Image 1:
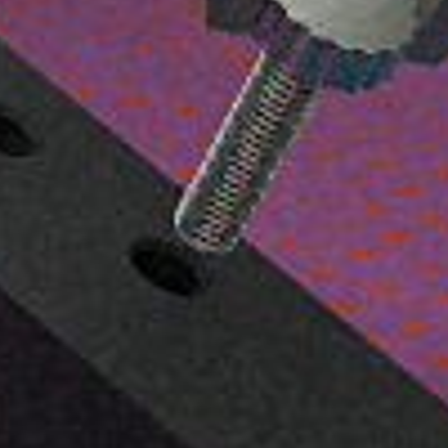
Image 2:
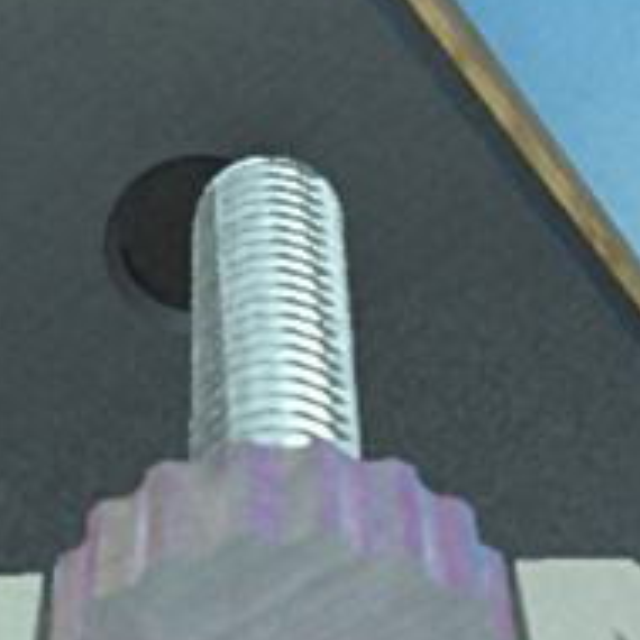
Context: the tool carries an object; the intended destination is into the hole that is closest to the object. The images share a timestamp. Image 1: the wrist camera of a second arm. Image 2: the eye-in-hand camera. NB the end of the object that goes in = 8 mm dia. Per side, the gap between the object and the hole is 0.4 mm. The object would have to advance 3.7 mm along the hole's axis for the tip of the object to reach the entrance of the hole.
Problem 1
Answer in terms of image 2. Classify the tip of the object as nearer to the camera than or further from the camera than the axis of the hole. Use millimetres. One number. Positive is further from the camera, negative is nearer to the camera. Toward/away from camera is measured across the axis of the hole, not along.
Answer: -2

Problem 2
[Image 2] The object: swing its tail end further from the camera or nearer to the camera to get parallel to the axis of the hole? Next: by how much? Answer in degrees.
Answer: 9° nearer

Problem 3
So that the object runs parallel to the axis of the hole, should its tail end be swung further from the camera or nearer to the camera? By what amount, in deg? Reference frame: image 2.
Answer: 9° nearer

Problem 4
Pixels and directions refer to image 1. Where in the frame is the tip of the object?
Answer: (202, 232)

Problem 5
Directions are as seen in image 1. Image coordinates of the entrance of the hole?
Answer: (170, 267)

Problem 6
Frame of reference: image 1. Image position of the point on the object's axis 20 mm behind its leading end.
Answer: (271, 108)

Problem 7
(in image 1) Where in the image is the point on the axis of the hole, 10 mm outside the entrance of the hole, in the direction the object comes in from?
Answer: (204, 198)

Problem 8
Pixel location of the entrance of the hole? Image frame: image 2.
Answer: (199, 246)

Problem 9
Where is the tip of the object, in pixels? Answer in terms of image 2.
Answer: (268, 217)

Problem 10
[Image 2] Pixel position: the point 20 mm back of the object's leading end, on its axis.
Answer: (275, 445)

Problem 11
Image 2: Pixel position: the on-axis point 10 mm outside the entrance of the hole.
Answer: (209, 321)

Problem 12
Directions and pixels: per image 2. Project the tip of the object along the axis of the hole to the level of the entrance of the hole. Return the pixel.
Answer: (263, 193)

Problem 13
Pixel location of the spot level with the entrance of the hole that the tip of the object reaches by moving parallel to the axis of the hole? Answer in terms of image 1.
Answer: (190, 256)

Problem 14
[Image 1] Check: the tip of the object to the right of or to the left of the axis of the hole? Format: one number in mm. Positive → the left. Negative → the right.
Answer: -2

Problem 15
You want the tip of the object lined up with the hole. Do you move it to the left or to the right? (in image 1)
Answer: Left
